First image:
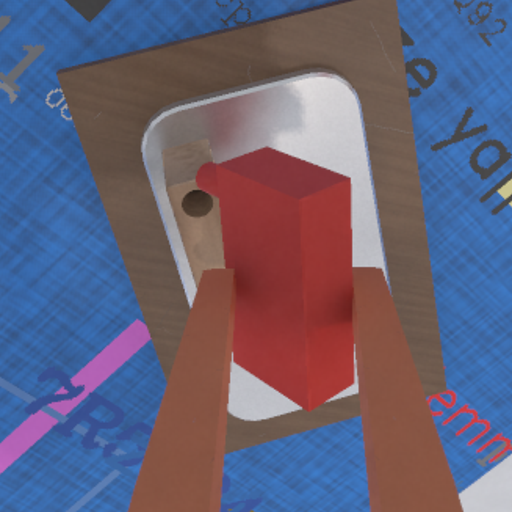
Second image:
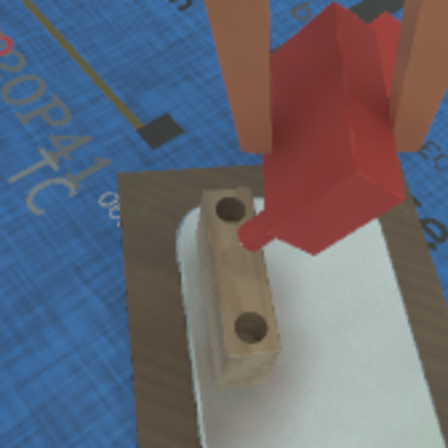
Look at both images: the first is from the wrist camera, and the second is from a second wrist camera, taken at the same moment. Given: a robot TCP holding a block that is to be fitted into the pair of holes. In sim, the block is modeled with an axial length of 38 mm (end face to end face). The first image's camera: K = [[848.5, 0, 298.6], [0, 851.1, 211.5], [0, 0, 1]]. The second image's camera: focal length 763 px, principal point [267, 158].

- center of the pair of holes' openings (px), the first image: [212, 255]
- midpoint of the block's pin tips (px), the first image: [212, 238]
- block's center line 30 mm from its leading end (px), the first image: [301, 285]
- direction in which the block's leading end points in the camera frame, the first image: [-0.67, -0.29, 0.68]
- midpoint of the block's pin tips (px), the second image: [247, 183]
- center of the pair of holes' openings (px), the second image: [240, 265]
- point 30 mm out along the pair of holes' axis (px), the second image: [259, 198]
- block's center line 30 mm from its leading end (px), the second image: [338, 114]
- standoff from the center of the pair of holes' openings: 15 mm
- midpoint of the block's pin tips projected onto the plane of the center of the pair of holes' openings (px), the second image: [238, 215]
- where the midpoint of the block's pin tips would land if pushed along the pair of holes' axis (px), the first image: [206, 207]

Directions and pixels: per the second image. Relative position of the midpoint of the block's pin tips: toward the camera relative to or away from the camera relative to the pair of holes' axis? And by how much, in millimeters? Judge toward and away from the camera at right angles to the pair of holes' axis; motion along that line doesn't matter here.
away, 13 mm

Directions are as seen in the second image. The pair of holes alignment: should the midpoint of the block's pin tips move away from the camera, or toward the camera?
toward

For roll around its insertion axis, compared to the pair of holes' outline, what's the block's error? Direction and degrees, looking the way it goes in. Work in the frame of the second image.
Clockwise 10.4°

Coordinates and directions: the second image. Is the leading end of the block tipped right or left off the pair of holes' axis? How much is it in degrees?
left, 29.8 degrees

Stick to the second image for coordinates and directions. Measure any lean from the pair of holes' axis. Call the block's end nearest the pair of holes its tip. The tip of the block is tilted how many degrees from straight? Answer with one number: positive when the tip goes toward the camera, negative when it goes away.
+11.8°

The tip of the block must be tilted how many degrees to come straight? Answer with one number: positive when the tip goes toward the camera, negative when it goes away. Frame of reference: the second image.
-11.8°

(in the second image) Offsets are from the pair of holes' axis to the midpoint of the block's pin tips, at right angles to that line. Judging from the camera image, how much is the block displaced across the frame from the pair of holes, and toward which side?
3 mm toward the left
